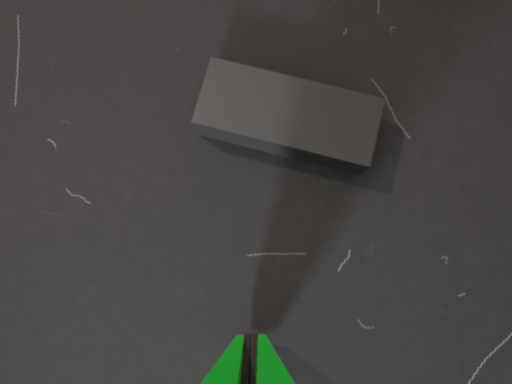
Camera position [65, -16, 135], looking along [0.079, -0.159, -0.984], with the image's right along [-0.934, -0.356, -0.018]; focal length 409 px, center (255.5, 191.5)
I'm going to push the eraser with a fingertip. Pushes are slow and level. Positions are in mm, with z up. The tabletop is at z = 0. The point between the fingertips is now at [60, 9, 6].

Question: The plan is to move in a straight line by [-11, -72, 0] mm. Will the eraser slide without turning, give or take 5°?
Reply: No.
